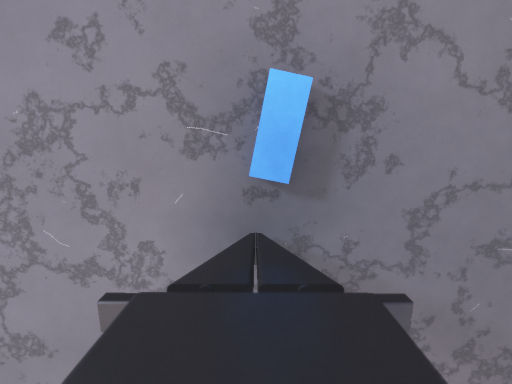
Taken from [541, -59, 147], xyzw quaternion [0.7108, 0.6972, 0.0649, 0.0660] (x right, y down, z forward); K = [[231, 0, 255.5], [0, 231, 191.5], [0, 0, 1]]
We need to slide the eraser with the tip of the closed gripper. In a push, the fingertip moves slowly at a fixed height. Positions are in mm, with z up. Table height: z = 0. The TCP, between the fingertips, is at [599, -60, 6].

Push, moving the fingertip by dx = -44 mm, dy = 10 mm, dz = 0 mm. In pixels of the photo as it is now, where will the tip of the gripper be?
[270, 171]

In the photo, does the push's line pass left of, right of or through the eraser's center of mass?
Through it

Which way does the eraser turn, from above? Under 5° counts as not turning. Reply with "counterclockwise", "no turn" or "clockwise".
no turn

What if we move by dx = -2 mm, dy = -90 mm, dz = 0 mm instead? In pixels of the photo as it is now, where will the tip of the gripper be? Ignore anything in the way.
[116, 239]
